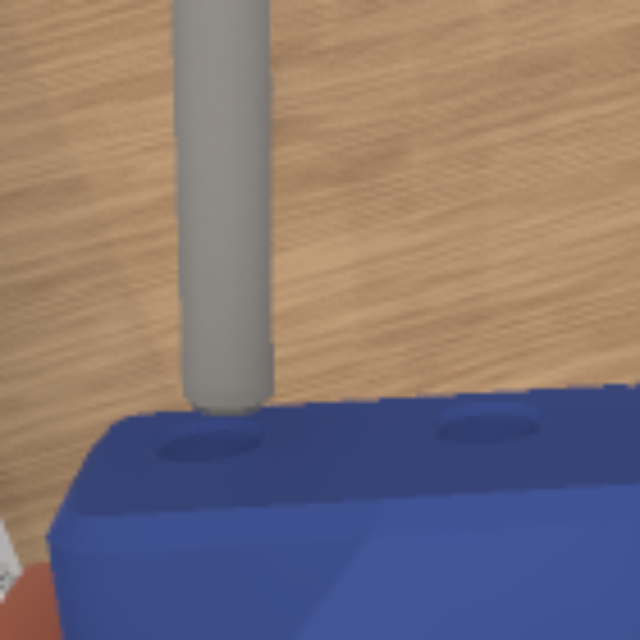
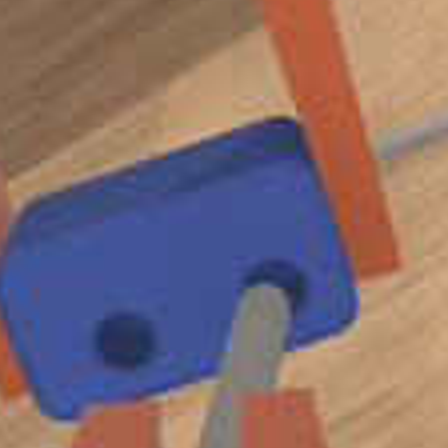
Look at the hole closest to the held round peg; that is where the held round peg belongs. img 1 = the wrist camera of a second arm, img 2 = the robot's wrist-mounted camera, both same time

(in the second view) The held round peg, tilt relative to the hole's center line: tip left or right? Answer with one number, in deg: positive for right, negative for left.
5
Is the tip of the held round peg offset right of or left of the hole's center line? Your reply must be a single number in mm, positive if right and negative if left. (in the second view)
-1.3
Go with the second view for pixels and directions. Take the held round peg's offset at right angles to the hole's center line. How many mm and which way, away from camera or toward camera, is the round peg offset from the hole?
0.8 mm away from the camera.
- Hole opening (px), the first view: (208, 439)
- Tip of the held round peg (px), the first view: (228, 405)
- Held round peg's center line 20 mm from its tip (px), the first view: (222, 86)
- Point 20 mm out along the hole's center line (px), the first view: (170, 123)
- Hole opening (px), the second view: (275, 293)
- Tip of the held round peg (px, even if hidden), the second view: (264, 306)
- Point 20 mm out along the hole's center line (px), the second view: (280, 355)
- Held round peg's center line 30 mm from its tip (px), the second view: (239, 412)
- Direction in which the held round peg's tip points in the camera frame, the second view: [0.08, -0.31, 0.95]
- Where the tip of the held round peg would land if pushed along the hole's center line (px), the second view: (264, 300)
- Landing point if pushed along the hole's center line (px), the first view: (231, 435)
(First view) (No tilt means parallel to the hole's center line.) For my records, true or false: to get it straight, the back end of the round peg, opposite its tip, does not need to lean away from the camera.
False
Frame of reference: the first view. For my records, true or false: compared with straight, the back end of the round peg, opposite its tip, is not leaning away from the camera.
True
